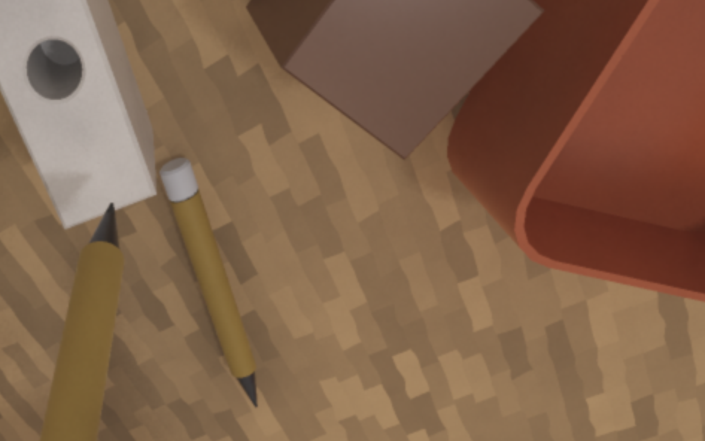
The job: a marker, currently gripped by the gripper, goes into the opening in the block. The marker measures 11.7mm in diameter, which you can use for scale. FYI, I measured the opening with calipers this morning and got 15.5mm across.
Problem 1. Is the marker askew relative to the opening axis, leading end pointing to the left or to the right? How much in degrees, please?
right, 3 degrees

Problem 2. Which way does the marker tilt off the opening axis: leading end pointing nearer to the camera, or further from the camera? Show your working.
If it were straight, the marker would be seen about 24° from end-on
It's seen about 36° from end-on
Its tail end leans 36 - 24 = 12° further from the camera, so its leading end points nearer to the camera
So: nearer

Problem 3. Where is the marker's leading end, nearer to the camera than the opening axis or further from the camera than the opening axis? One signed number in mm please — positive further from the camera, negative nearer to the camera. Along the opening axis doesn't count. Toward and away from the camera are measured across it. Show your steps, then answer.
Leading end at (111, 204), opening at (54, 71)
Gap along the axis ≈ 21.3 mm
Pushed straight in, it lands at (113, 174)
Its miss has a component of 91.4 px further from the camera
Scale that way ≈ 3.6 px/mm
Offset = 91.4 / 3.6 = 25.4 mm
So: 25.4

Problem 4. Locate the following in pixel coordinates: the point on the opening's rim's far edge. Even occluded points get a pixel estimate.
(50, 100)

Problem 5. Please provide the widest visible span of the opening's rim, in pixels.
61 px

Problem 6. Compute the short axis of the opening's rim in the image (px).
56 px

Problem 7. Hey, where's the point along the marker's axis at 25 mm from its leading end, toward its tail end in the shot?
(101, 263)

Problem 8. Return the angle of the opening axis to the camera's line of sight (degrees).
15 degrees

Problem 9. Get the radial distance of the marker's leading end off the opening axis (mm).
33.1 mm
